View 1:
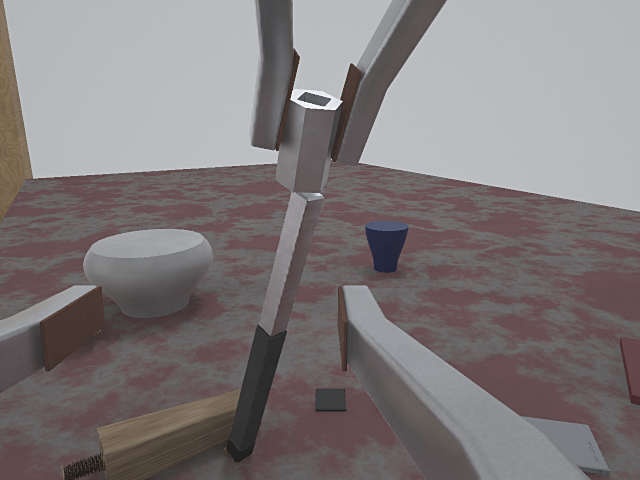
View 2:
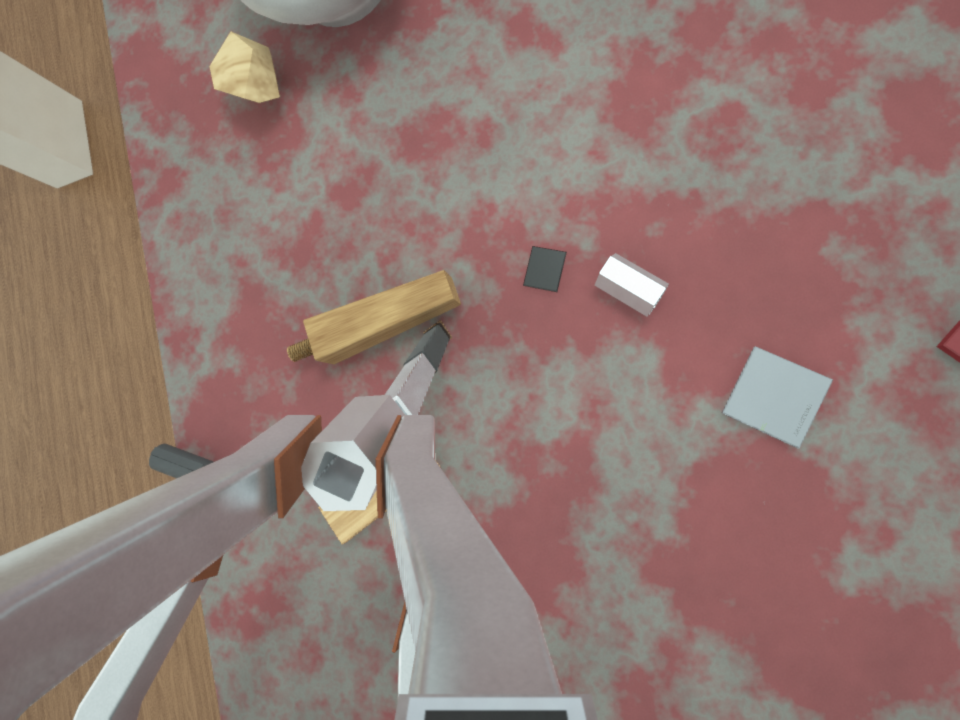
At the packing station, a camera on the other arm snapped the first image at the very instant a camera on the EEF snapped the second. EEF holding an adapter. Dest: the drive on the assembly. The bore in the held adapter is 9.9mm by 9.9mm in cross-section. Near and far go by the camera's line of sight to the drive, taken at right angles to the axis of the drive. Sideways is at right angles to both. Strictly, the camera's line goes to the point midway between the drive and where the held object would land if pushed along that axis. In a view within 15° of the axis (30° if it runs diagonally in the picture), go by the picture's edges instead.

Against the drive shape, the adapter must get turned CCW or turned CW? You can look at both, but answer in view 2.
CW

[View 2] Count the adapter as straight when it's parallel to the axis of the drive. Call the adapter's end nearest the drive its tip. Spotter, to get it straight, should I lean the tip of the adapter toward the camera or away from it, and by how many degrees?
Away from the camera, 7°

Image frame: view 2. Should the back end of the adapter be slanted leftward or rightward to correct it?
It should be slanted rightward.

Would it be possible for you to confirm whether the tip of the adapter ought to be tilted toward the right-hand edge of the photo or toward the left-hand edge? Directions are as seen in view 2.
It ought to be tilted toward the left-hand edge.

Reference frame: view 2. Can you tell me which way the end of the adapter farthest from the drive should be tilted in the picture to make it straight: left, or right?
Right

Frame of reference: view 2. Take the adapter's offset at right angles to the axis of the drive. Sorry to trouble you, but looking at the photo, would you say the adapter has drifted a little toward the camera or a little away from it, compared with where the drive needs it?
away

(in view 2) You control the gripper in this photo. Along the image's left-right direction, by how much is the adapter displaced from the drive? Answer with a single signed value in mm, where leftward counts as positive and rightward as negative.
+3.1 mm

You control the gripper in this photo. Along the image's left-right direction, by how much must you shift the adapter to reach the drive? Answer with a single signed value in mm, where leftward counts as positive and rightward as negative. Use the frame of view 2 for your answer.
-3.1 mm

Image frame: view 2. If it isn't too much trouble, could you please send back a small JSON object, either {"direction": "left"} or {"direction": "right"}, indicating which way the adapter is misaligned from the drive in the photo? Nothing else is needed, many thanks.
{"direction": "left"}
